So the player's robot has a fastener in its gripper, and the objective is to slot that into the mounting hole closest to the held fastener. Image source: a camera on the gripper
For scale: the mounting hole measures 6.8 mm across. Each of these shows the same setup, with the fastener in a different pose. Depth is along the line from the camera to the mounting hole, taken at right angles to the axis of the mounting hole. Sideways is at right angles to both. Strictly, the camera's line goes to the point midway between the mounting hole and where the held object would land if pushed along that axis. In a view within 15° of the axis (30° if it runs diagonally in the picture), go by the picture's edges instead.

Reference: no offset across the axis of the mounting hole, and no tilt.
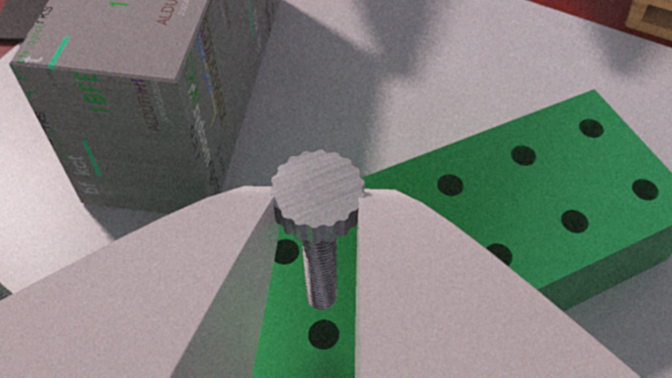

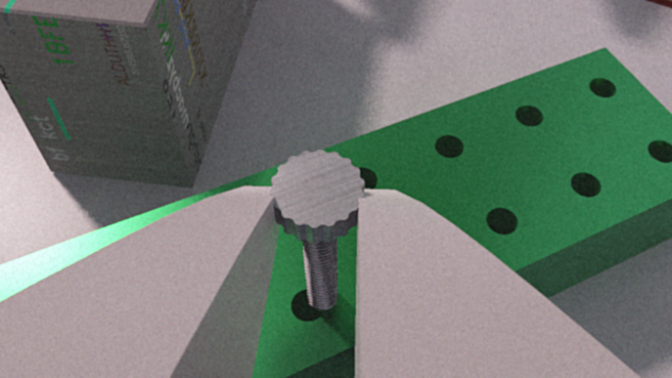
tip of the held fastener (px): (322, 296)

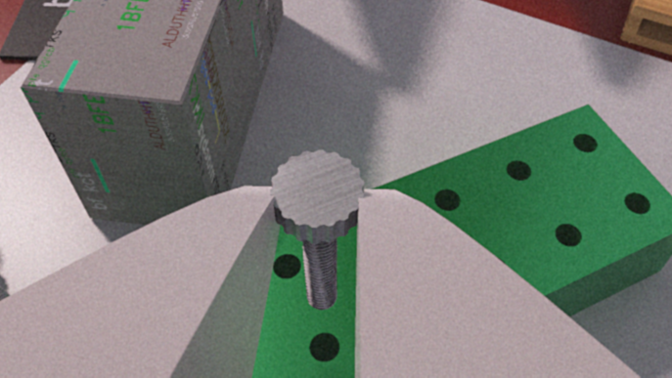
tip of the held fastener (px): (322, 296)

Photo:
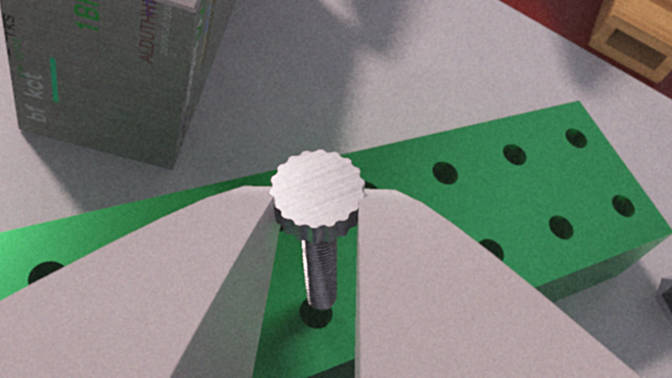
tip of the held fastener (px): (322, 296)

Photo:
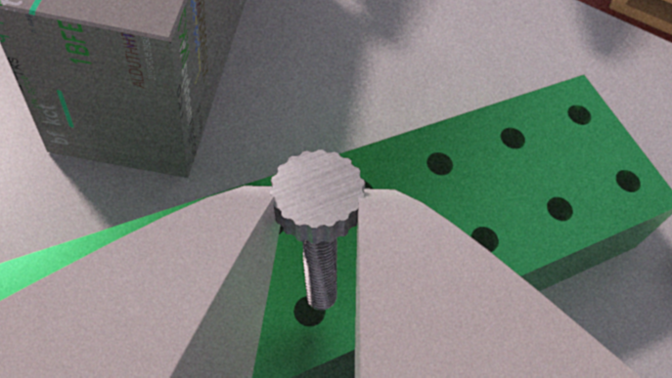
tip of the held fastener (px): (322, 296)

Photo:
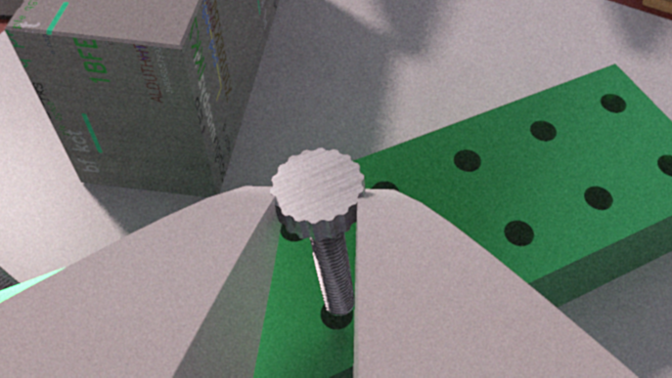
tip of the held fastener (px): (340, 302)

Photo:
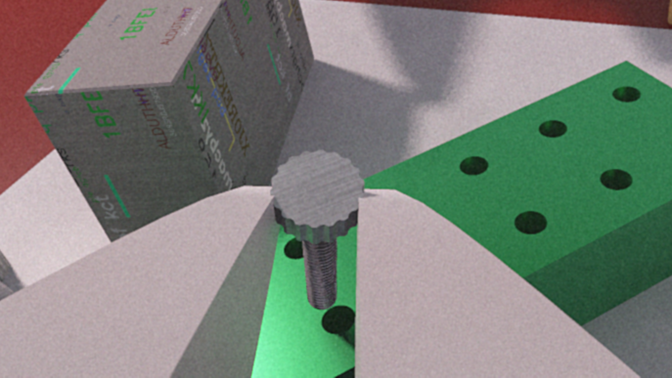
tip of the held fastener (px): (322, 296)

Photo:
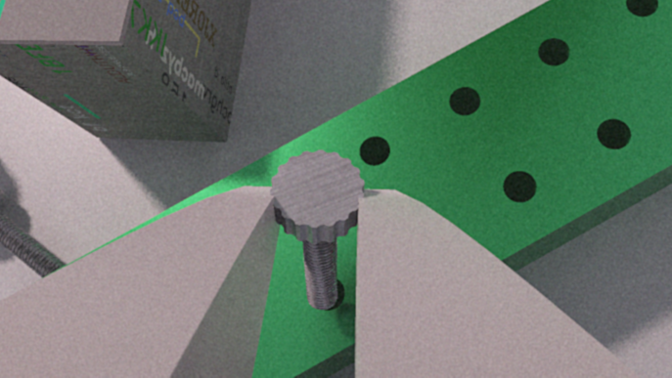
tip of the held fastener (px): (322, 296)
